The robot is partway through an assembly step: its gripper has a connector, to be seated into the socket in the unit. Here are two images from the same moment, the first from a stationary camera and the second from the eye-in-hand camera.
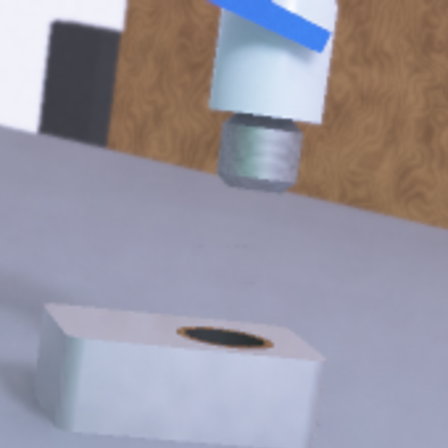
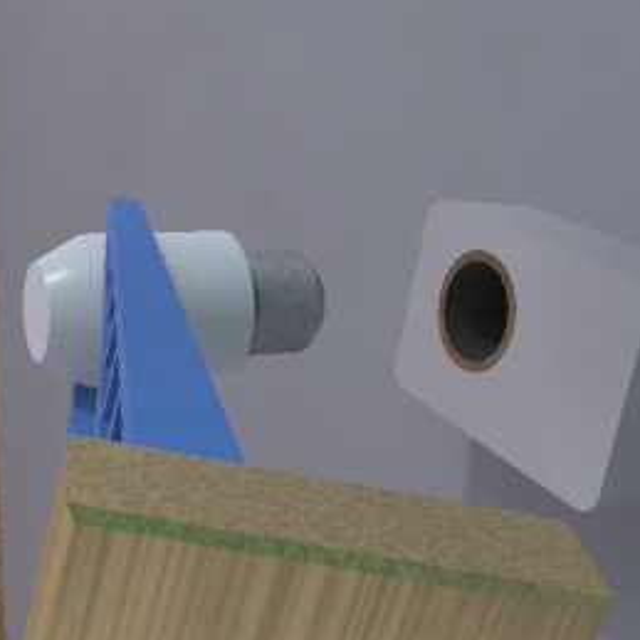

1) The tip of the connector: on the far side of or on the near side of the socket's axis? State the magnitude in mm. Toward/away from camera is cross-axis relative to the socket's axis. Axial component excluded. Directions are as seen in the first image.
0 mm

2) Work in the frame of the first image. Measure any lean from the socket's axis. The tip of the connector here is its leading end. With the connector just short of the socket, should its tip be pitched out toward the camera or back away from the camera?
Back away from the camera

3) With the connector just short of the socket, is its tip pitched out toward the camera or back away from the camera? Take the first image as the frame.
Out toward the camera

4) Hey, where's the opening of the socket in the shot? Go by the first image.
[225, 337]

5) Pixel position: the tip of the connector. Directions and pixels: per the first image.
[254, 189]

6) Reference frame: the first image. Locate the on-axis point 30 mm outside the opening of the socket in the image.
[247, 185]

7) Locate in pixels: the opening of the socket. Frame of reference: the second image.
[475, 311]

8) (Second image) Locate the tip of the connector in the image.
[307, 300]

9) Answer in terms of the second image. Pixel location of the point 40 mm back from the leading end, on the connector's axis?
[53, 311]

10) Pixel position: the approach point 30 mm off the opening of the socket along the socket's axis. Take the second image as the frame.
[309, 303]

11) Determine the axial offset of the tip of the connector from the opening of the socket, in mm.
29 mm

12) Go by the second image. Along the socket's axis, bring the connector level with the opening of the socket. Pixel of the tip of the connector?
[469, 307]

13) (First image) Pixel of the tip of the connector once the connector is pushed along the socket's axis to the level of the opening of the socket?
[232, 338]

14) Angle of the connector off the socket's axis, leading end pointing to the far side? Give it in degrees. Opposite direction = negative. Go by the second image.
-2

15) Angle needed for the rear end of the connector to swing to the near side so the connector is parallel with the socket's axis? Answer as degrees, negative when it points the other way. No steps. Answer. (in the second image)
2
